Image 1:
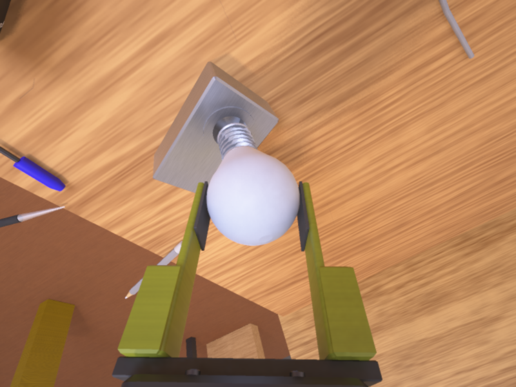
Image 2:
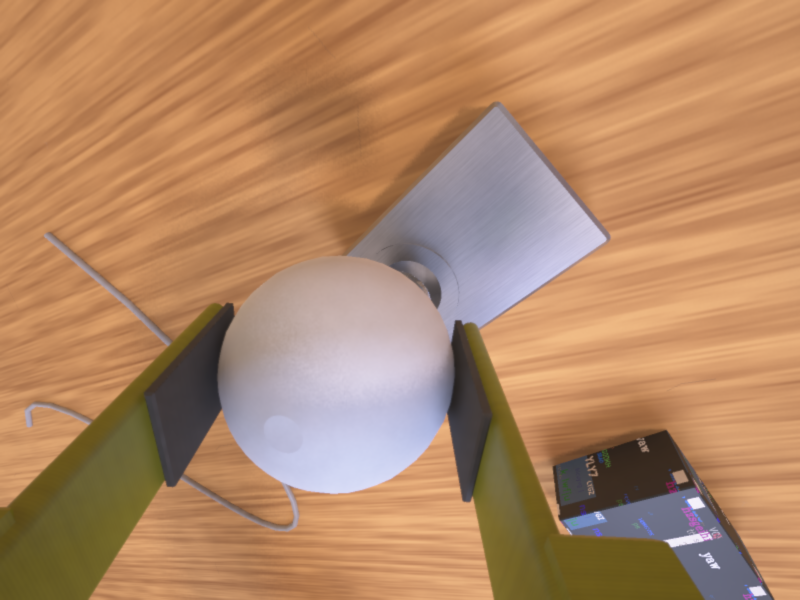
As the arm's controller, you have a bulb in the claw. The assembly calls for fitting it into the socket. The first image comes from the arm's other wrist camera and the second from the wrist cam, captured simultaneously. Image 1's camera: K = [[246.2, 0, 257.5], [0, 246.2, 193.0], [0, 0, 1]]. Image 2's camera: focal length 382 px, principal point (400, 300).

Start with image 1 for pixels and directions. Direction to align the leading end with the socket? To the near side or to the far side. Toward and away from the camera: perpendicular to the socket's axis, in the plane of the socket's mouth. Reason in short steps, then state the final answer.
Image 1: leading end at (234, 136), socket at (230, 132)
Image 2: leading end at (399, 302), socket at (408, 292)
Let g be the gap along the axis, d the offset away from image 1's camera, and s the offset to the right in image 1
s ≈ 1.9 mm
In image 1 it looks 3.4 mm out along the axis: 0.52 g + 0.85 d - 0.01 s = 3.4
In image 2 it looks 5.1 mm out along the axis: 0.45 g - 0.73 d + 0.51 s = 5.1
Solving: g = 7.9 mm, d = -0.8 mm
Answer: Far side
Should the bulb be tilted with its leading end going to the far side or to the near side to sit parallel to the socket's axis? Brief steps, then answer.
If it were straight, the bulb would be seen about 32° from end-on
It's seen about 41° from end-on
Its rear end leans 41 - 32 = 9° to the far side, so its leading end points to the near side
Answer: Far side
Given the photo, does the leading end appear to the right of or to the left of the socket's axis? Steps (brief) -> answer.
Leading end at (234, 136), socket at (230, 132)
Gap along the axis ≈ 7.9 mm
Pushed straight in, it lands at (232, 131)
Its miss has a component of 2.4 px right
Scale that way ≈ 1.32 px/mm
Offset = 2.4 / 1.32 = 1.8 mm
Answer: Right
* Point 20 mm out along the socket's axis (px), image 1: (235, 147)
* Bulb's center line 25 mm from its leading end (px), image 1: (241, 160)
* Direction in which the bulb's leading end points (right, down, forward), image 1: [-0.25, -0.77, 0.58]
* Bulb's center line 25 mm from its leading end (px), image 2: (380, 323)
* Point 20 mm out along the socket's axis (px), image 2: (395, 314)
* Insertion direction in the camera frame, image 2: [0.26, -0.40, 0.88]
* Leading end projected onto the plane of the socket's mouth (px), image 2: (404, 294)
